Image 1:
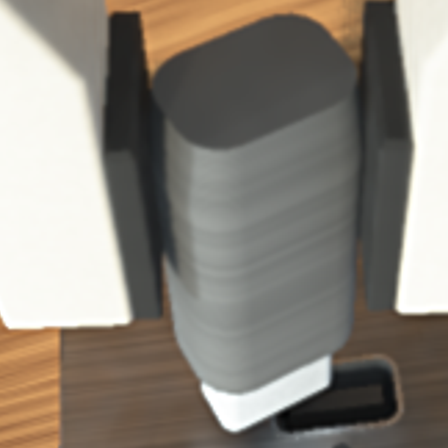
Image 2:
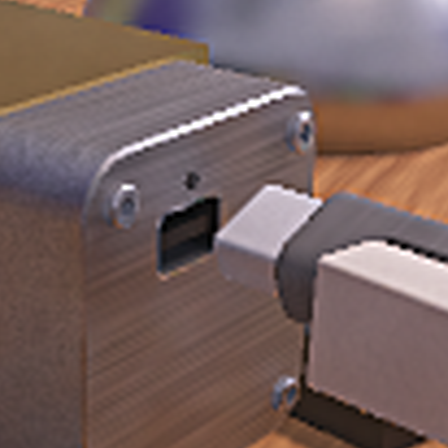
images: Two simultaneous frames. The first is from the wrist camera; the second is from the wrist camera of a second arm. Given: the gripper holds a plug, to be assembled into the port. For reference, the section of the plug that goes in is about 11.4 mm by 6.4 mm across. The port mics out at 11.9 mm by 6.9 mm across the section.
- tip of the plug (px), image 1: [266, 383]
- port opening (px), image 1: [334, 395]
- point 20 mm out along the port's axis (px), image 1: [312, 286]
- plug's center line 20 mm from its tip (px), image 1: [261, 264]
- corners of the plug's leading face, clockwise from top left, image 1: [198, 383], [302, 333], [335, 383], [229, 435]
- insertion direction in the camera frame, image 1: [0.16, 0.55, 0.82]
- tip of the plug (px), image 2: [246, 230]
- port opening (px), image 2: [189, 234]
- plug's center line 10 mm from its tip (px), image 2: [316, 255]
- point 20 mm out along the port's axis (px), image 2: [345, 277]
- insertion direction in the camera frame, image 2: [-0.89, -0.29, 0.36]
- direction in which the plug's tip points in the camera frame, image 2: [-0.83, -0.35, 0.44]
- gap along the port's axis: 0.36 cm
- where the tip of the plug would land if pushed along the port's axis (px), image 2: [220, 223]
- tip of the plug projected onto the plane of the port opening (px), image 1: [271, 400]

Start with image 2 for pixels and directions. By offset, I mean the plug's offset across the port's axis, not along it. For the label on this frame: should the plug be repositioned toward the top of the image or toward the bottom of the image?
Bottom

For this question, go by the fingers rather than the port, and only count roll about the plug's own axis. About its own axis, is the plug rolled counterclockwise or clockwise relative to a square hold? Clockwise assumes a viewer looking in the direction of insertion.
counterclockwise

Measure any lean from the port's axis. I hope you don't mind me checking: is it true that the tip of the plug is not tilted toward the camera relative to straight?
Yes

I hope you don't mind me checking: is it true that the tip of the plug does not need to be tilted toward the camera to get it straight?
No

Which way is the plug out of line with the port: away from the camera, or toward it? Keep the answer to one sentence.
It is out of line away from the camera.

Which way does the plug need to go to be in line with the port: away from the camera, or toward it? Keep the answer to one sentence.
It needs to go toward the camera.

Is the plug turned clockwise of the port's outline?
No.

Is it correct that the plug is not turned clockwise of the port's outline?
Yes

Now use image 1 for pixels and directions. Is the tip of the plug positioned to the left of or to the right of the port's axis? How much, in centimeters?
left, 0.61 cm

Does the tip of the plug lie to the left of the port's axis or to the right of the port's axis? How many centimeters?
left, 0.61 cm
